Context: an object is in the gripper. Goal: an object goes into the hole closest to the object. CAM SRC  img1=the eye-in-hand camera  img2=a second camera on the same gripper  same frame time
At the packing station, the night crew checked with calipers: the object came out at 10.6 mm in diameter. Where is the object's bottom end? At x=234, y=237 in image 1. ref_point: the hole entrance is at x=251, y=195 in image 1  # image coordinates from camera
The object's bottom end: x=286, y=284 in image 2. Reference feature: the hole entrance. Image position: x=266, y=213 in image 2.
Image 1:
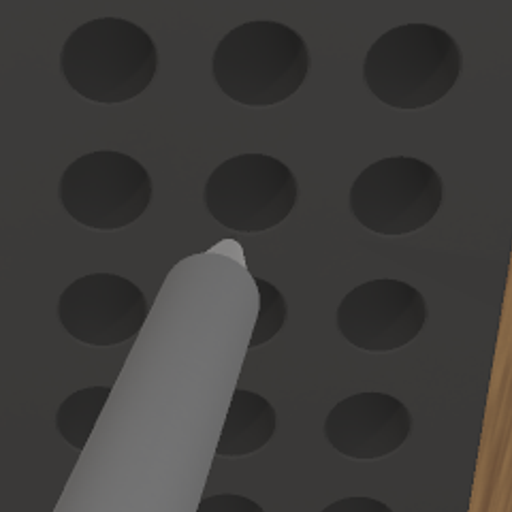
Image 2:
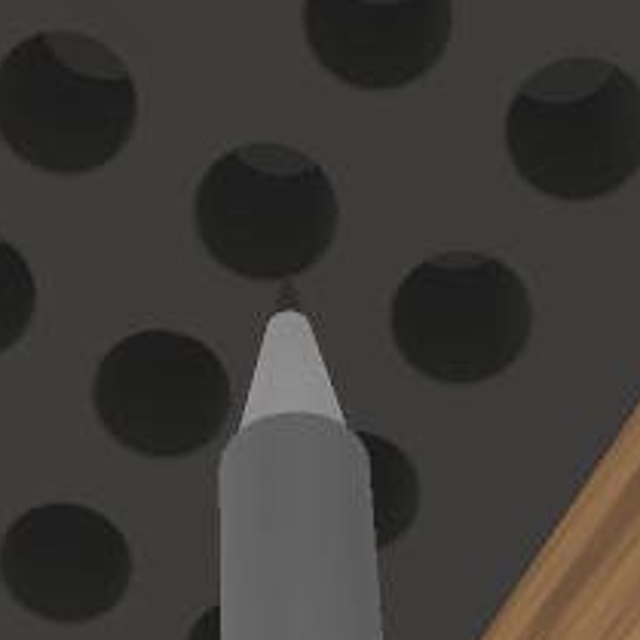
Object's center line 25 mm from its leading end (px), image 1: x=205, y=311
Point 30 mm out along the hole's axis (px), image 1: x=272, y=336
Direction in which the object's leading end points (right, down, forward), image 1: [0.22, -0.24, 0.95]
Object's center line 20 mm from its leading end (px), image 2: x=294, y=457
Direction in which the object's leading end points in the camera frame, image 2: [-0.04, -0.69, 0.72]
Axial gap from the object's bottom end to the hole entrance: 11 mm
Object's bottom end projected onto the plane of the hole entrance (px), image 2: x=293, y=237
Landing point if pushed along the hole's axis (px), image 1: x=228, y=189

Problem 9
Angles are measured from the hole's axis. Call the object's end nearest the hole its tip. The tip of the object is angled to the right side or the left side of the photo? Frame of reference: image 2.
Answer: It is angled to the left side.

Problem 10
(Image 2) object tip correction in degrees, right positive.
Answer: 6

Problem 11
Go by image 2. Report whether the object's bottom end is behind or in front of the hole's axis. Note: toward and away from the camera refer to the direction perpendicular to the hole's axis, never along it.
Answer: Behind

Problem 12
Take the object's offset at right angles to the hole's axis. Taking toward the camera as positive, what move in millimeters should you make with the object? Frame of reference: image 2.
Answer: 2 mm

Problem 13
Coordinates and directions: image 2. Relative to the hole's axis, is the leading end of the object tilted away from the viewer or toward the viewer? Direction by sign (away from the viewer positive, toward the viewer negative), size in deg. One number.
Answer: -17

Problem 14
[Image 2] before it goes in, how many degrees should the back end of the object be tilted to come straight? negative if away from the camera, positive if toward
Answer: +17°

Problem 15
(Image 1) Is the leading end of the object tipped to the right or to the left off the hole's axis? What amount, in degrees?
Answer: Right, 9°

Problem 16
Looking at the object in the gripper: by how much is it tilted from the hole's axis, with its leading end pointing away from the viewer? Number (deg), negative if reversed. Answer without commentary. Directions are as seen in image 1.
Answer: +16

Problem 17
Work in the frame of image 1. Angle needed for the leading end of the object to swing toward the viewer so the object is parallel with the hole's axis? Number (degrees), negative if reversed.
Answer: +16
